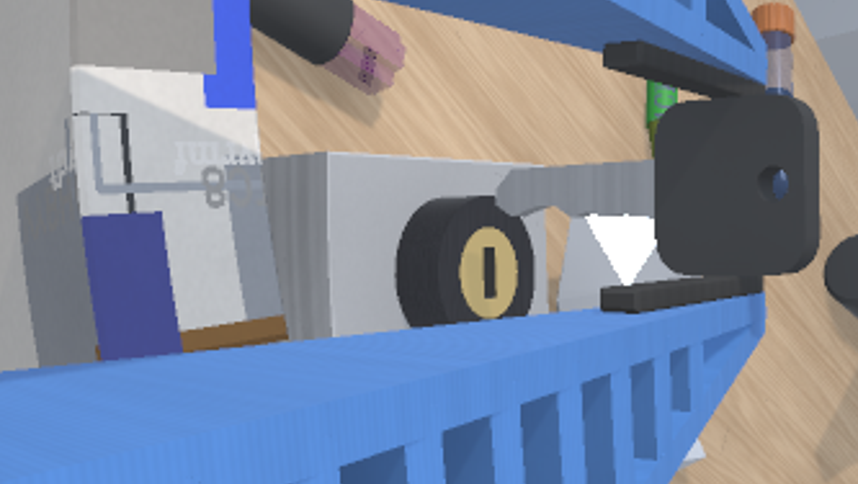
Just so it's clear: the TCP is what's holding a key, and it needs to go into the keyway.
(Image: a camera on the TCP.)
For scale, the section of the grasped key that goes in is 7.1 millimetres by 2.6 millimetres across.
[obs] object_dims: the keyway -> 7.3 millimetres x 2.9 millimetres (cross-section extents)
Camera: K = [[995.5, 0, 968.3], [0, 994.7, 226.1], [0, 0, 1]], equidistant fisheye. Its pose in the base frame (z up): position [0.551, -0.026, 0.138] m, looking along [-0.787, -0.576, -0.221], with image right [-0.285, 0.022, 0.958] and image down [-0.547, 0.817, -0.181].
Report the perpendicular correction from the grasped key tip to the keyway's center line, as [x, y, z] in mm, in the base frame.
[-11.2, 4.8, -1.7]

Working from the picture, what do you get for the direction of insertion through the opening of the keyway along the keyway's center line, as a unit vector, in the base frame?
[0.09, -0.13, -0.99]

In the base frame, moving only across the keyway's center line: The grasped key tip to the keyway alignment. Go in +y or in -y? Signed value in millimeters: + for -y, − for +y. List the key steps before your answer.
Move down in the image ≈ 10.4 mm, along [-0.55, 0.82, -0.16]
Move away from the camera ≈ 6.6 mm, along [-0.83, -0.56, 0.00]
y: 10.4 × 0.82 + 6.6 × -0.56 = 4.8 mm
Answer: -4.8

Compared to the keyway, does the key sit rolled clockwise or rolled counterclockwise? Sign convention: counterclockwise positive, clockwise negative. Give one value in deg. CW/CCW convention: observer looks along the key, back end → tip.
-1

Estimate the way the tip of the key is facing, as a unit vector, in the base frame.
[0.01, -0.19, -0.98]

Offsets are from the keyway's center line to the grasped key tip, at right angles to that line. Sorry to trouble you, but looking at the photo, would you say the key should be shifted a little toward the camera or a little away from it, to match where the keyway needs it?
away

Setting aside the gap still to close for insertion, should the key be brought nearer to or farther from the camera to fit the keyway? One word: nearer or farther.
farther

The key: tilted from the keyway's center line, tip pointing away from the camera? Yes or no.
Yes

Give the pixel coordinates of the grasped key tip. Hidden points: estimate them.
[502, 197]

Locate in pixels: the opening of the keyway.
[489, 272]

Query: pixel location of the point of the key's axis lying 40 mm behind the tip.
[754, 185]

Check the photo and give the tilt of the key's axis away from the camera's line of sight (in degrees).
45°

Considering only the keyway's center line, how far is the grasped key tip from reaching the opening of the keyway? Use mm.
8.3 mm

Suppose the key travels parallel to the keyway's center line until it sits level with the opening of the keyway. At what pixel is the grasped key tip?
[458, 199]
